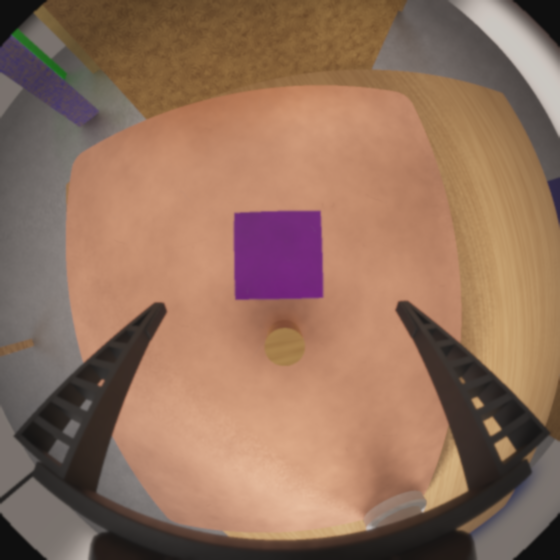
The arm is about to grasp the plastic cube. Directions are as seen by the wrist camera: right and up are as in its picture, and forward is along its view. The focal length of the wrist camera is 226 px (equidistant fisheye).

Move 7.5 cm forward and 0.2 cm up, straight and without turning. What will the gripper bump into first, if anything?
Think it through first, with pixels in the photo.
Path of the gripper's tip: (281, 308) to (281, 293)
Height above the table: 6.4 cm to -1.0 cm
After 6.4 cm, a finger hits the table at (203, 297).
Answer: The table
